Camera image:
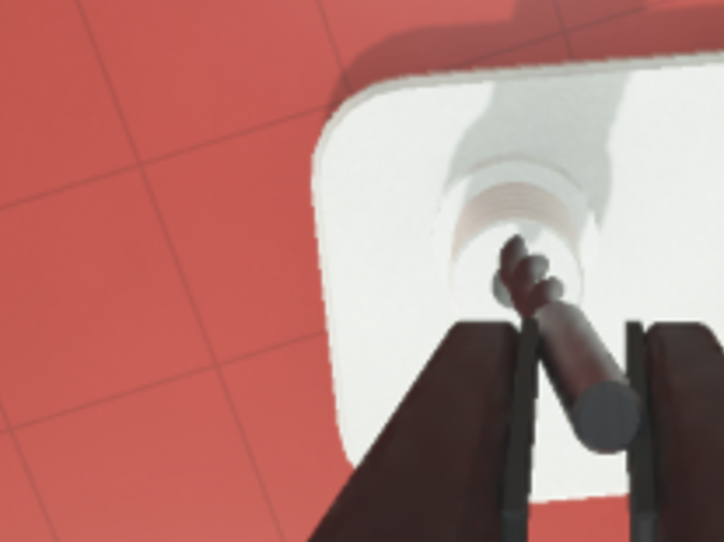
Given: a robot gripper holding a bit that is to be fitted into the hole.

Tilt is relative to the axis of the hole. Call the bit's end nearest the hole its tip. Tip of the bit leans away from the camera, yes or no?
Yes
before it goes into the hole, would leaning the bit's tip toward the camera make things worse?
no
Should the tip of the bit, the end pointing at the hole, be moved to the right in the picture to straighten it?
Yes
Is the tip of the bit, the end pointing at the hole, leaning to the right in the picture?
No
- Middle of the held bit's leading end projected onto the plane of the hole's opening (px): (517, 252)
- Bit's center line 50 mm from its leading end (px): (595, 395)
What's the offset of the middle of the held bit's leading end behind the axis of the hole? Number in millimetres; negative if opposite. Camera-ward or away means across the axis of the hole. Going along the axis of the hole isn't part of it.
-3.1
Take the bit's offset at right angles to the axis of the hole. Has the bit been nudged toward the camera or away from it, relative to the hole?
Toward it
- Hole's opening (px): (516, 285)
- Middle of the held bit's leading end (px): (517, 258)
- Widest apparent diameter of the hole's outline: 52 px
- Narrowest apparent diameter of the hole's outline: 49 px
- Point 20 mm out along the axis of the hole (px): (518, 357)
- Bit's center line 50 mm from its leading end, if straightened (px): (524, 476)
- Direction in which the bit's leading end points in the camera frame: [-0.15, -0.12, 0.98]
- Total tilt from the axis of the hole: 8 degrees
